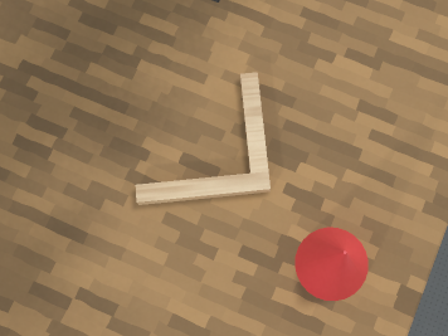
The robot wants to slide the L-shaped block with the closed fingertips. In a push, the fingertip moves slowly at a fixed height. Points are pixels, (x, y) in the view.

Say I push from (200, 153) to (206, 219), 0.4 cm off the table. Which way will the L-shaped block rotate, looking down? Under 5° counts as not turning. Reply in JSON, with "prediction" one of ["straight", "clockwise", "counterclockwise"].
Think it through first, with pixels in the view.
In the view, it goes mostly down.
The center of mass is at (226, 159).
The push's line passes left of the center of mass.
Pushing down, left of the center of mass, turns it counterclockwise.
Answer: {"prediction": "counterclockwise"}
